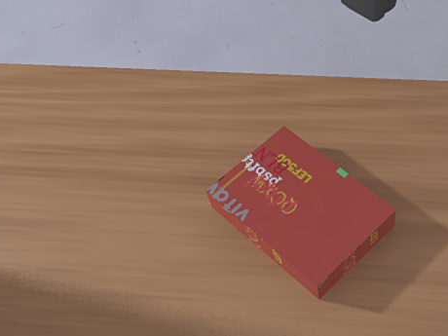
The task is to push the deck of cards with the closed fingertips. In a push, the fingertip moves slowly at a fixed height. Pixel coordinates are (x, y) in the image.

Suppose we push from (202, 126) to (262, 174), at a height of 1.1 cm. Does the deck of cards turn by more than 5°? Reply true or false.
false

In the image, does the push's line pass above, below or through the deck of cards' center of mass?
Through it

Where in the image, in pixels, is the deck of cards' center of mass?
(300, 208)

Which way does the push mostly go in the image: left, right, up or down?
right
